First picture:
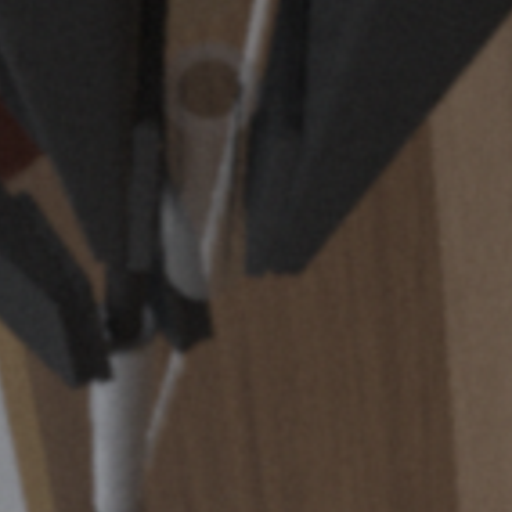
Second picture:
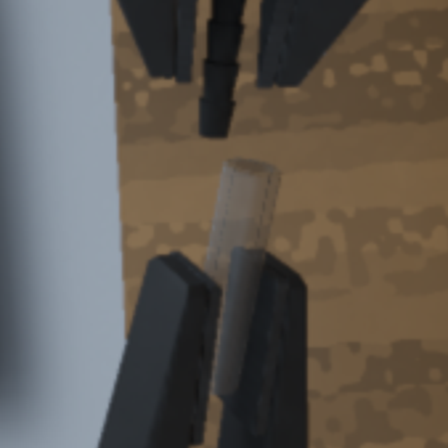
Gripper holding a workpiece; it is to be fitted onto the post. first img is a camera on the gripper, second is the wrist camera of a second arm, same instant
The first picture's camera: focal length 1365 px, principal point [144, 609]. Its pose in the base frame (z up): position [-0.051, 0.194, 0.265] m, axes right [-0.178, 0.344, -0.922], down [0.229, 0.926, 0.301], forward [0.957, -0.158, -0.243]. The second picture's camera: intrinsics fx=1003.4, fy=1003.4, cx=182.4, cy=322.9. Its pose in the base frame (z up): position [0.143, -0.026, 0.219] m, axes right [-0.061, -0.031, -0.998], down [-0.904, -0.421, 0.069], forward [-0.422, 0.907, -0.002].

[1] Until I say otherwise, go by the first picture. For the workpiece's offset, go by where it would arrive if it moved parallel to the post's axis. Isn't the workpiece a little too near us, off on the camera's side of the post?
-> Yes
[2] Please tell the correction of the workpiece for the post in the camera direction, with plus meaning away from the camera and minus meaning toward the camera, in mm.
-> +2.8 mm
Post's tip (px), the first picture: [126, 255]
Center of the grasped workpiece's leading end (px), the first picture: [204, 263]
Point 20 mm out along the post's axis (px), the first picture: [128, 178]
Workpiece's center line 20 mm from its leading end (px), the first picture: [206, 186]
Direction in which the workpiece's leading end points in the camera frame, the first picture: [0.03, 0.16, 0.99]
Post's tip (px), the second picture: [213, 135]
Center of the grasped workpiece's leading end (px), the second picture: [253, 166]
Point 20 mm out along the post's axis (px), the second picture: [198, 258]
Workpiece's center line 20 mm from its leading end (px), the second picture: [231, 280]
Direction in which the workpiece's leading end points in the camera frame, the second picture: [0.16, -0.90, -0.41]
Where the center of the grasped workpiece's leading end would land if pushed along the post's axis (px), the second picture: [258, 129]
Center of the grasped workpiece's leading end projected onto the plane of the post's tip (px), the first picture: [201, 283]
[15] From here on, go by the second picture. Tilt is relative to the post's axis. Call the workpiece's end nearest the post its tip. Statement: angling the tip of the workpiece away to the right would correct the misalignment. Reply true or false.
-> false
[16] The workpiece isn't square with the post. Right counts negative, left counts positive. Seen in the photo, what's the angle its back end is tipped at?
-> 3.3°
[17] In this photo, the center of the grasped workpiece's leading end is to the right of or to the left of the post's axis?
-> Right
